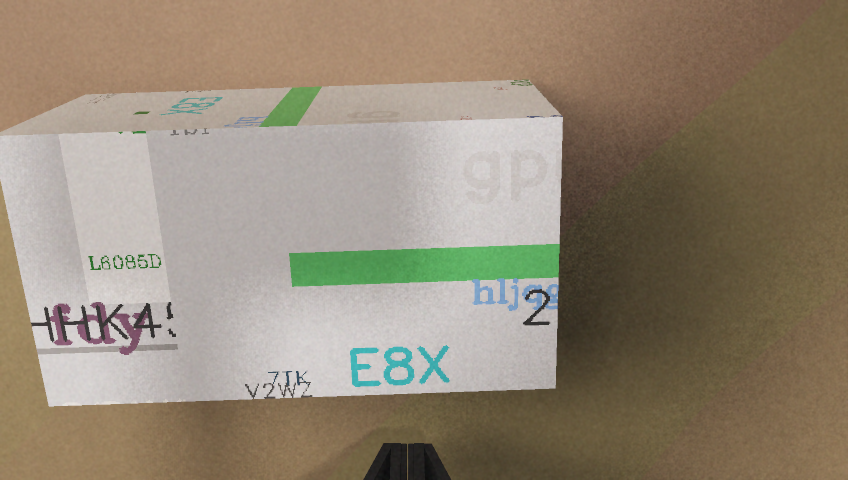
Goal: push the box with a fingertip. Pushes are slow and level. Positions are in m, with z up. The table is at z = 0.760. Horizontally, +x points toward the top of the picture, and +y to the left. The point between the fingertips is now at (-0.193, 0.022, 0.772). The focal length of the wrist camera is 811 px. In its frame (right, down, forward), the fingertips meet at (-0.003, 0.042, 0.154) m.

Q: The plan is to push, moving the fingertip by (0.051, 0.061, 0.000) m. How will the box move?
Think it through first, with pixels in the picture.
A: The push goes from (407, 459) to (39, 205).
In the picture, it goes mostly left.
The center of mass is at (305, 231). Projected to the push's height, it's at (308, 222).
The push's line passes below the center of mass.
Pushing left, below the center of mass, turns it clockwise.
Answer: It slides, and turns clockwise by about 30° (seen from above).
